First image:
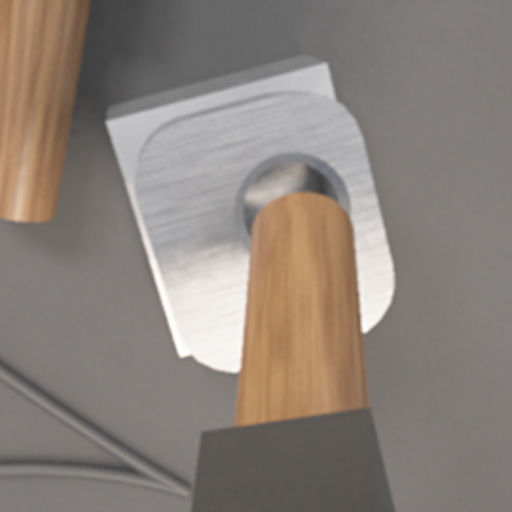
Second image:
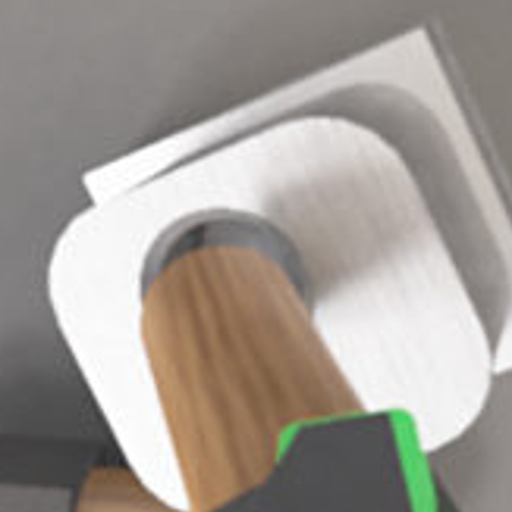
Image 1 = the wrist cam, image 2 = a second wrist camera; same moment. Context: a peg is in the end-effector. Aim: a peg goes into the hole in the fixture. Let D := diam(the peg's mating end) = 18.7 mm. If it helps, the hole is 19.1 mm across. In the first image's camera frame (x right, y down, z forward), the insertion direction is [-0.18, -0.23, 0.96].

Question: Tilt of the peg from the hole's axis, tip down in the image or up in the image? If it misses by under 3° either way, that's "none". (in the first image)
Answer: up
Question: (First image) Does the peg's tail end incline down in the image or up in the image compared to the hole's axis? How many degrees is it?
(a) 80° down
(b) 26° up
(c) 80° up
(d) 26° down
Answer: d
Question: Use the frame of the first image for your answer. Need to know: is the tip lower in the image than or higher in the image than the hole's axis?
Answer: lower
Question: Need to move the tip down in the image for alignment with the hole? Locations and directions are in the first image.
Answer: no
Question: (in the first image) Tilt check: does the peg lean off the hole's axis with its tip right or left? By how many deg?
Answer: 9° right
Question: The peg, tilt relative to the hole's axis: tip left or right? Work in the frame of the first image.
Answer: right
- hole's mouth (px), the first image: [293, 212]
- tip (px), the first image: [303, 236]
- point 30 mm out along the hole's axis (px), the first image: [324, 240]
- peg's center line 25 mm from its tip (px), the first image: [303, 329]
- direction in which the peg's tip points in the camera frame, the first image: [0.00, -0.63, 0.78]
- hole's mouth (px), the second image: [225, 295]
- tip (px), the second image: [219, 321]
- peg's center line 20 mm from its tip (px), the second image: [252, 395]
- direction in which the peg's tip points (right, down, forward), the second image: [-0.30, -0.29, 0.91]
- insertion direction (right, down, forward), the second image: [0.17, -0.22, 0.96]
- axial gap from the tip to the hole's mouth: 10.9 mm
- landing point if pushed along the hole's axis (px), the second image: [245, 293]
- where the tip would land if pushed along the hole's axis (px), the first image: [293, 226]
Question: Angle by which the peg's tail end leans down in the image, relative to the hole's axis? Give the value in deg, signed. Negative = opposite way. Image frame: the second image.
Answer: +5
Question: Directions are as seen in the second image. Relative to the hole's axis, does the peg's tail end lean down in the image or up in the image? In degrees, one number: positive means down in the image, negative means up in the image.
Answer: +5
